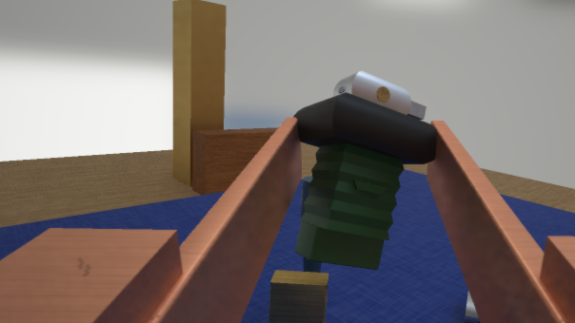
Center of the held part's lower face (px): (336, 261)
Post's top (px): (300, 277)
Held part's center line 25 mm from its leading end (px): (354, 177)
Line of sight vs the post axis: 62.1°
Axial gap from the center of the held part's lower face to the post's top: 6 mm
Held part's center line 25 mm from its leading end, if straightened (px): (342, 177)
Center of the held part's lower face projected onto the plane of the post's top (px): (334, 281)
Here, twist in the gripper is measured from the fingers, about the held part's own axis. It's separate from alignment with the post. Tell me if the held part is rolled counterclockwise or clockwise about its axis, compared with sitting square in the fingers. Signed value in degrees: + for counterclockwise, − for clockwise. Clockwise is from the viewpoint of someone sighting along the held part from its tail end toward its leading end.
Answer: 29.5
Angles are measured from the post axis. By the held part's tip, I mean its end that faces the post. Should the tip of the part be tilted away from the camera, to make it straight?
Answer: Yes
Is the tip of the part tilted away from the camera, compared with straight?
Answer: No
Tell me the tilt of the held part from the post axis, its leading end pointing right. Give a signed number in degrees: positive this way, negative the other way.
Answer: -9.3
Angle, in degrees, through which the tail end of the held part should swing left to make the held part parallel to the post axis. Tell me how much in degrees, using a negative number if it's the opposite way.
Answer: 9.3
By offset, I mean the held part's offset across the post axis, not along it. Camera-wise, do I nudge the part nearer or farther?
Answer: farther
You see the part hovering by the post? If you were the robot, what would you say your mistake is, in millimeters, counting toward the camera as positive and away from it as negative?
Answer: +2 mm
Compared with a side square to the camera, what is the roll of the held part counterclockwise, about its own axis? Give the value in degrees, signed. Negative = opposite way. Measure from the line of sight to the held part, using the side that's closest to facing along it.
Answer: 27.2
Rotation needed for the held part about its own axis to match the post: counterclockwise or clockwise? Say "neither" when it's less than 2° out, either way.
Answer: Clockwise
